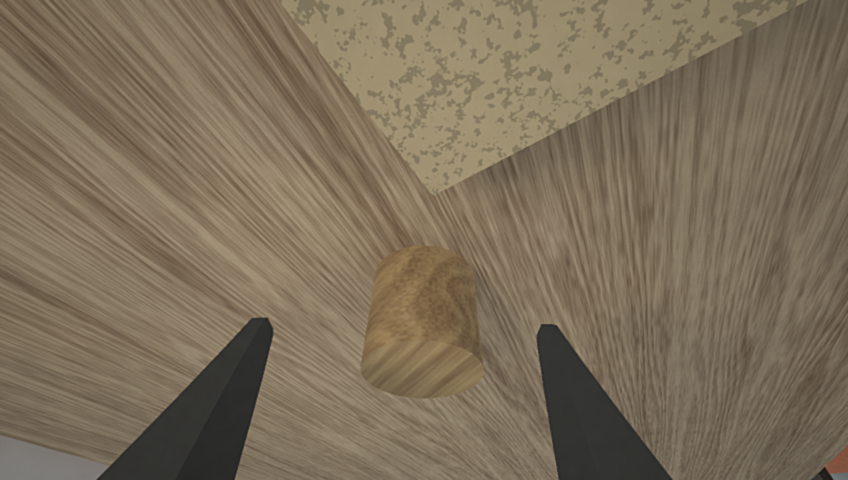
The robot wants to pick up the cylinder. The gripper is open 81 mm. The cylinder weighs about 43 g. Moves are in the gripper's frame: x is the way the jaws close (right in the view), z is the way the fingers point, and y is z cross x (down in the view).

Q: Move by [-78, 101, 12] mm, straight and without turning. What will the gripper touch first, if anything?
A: The cylinder

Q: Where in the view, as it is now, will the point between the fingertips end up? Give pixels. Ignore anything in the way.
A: [261, 411]

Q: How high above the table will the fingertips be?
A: 34 mm
